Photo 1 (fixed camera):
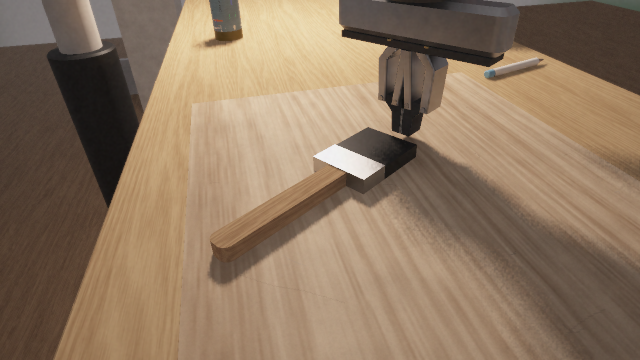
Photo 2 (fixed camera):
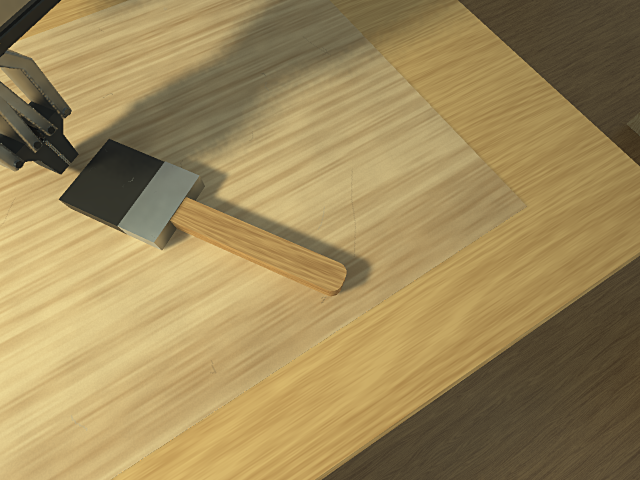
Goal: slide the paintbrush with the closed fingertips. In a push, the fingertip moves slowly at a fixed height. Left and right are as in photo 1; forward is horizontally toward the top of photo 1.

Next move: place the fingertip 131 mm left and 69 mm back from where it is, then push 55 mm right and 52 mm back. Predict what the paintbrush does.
It slides, and turns counterclockwise by about 30° (seen from above).
